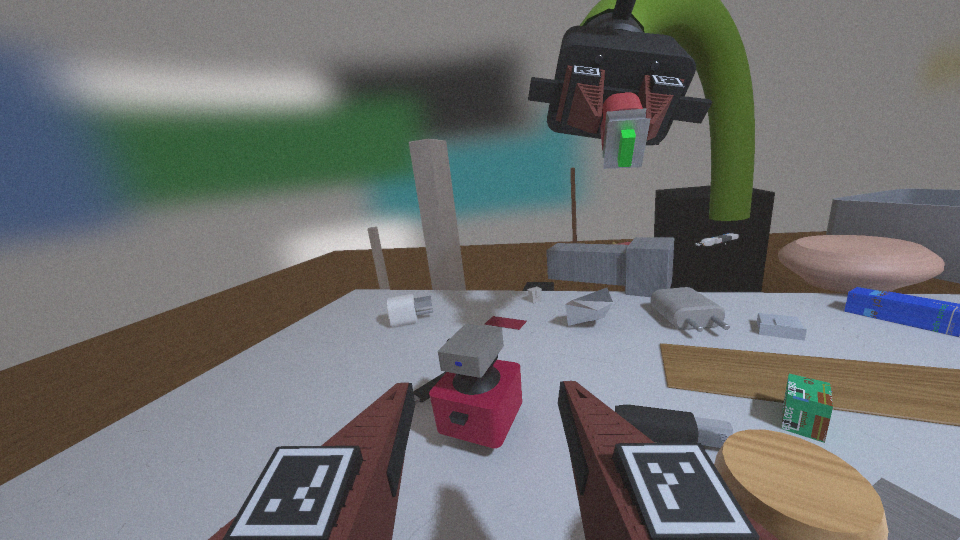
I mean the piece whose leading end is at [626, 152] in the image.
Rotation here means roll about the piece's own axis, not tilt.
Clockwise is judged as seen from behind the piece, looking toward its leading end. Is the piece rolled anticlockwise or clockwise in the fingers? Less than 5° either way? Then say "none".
Clockwise

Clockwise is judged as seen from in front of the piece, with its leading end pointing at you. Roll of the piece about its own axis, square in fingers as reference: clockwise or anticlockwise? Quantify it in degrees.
12° anticlockwise
